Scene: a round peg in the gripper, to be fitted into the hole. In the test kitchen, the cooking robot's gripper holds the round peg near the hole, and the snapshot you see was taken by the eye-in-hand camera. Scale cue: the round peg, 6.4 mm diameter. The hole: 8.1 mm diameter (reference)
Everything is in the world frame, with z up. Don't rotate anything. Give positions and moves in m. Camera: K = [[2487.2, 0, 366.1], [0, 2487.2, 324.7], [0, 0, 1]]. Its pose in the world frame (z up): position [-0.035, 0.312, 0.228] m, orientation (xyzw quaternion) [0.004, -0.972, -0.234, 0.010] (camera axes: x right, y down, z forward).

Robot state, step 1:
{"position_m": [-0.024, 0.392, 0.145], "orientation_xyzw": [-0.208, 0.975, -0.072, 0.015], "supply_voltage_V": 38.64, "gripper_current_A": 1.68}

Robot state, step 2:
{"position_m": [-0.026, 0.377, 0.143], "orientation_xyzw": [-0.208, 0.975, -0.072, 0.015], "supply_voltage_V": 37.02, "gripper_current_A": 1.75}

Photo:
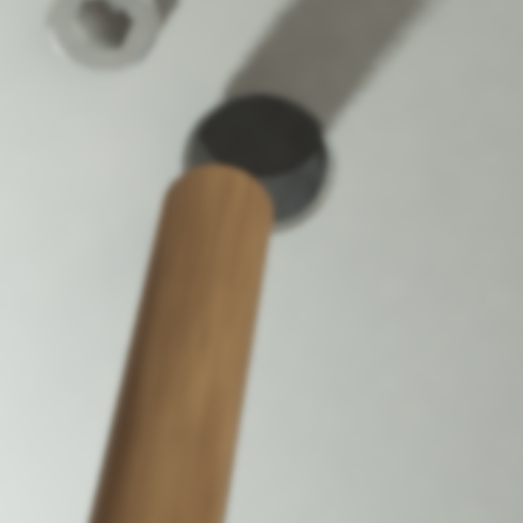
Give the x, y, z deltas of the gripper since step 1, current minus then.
[-0.002, -0.015, -0.002]
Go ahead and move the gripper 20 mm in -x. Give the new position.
[-0.046, 0.377, 0.143]
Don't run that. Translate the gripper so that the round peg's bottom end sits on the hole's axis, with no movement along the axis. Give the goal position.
[-0.028, 0.376, 0.143]
